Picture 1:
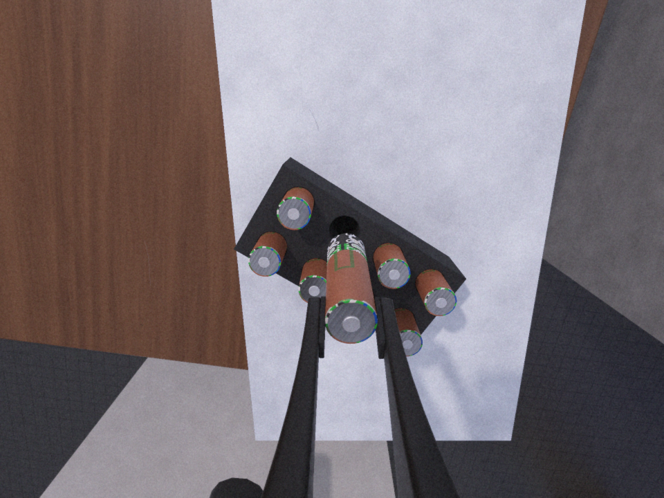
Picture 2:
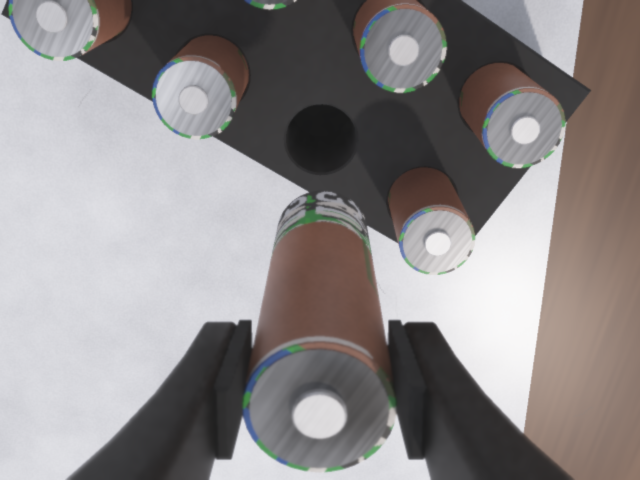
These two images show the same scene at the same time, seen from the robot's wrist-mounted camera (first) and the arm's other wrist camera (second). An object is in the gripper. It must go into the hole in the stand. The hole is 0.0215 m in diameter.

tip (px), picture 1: (346, 250)
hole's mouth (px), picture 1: (344, 230)
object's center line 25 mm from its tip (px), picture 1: (347, 270)
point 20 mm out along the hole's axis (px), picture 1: (344, 239)
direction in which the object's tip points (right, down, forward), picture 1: [0.01, -0.40, 0.92]
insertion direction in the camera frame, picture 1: [0.02, -0.32, 0.95]
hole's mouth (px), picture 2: (321, 139)
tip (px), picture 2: (322, 233)
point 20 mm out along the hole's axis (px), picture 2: (321, 161)
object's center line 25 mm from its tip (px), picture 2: (321, 276)
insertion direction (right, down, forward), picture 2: [0.00, -0.43, 0.90]
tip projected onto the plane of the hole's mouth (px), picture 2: (321, 156)
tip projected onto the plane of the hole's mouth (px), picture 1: (344, 223)

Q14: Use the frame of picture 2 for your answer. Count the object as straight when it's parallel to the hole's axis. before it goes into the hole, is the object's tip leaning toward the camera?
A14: no

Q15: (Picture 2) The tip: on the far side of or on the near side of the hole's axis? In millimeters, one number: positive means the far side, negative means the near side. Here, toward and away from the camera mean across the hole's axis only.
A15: 5

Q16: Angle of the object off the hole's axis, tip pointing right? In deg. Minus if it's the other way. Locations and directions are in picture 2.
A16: 0

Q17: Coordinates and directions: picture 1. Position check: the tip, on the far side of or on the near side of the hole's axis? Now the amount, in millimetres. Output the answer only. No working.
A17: 5 mm to the near side

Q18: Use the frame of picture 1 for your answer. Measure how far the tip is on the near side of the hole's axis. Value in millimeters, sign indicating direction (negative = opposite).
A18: 5
